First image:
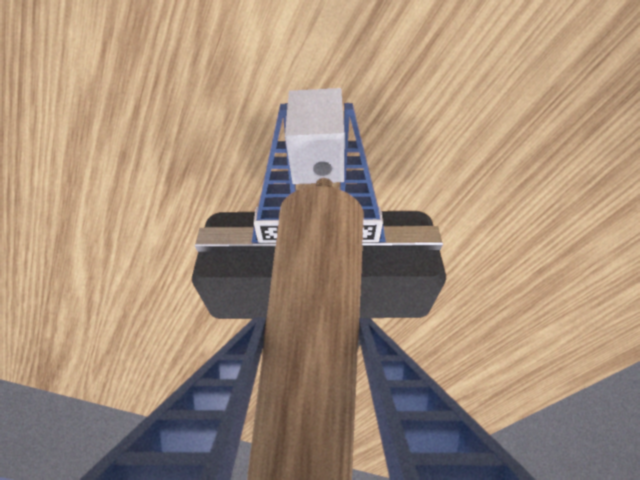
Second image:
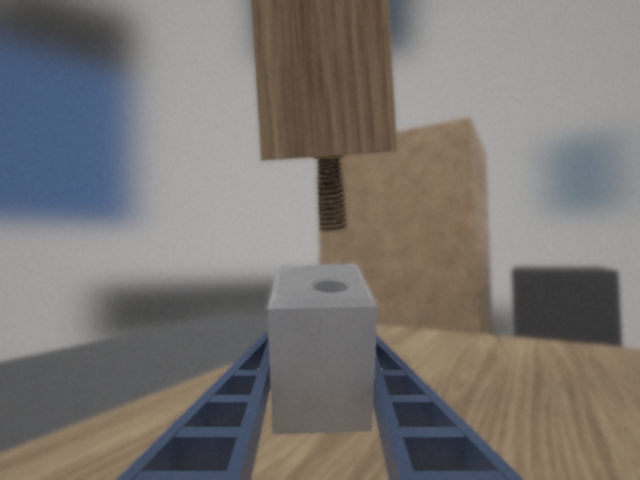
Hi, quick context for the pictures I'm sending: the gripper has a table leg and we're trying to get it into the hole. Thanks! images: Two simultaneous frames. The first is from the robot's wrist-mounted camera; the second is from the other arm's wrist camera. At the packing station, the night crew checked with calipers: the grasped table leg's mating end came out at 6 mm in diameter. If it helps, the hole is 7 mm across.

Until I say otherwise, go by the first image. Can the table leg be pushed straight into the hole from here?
No. Swing the table leg's rear end 4° right, pivoting on its tip. Move the table leg 0.6 mm left and 3.4 mm farther from the camera. Then guide it straight in.
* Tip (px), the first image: (324, 183)
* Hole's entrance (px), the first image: (322, 169)
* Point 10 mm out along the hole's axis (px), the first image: (322, 190)
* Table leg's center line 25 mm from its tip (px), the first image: (319, 244)
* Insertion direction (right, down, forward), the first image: [0.00, -0.81, 0.59]
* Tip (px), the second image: (333, 229)
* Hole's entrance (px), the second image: (330, 284)
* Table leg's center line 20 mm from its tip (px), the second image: (326, 124)
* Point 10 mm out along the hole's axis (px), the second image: (331, 235)
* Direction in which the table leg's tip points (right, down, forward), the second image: [0.07, 0.97, 0.22]
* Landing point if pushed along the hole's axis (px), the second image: (332, 278)
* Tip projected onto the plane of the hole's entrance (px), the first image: (324, 162)
